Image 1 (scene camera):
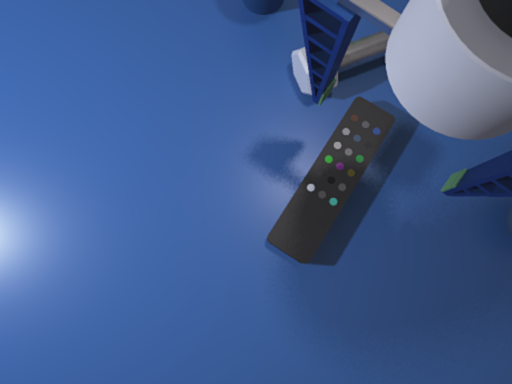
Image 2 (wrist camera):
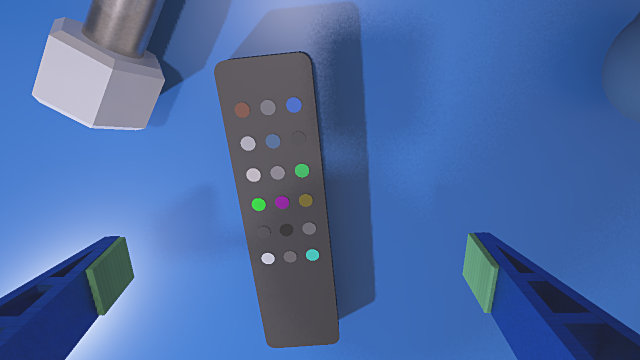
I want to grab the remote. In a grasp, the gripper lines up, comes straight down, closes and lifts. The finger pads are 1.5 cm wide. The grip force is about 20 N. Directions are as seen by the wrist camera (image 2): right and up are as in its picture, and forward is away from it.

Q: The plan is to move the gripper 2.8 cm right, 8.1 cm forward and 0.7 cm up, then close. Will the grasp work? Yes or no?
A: No
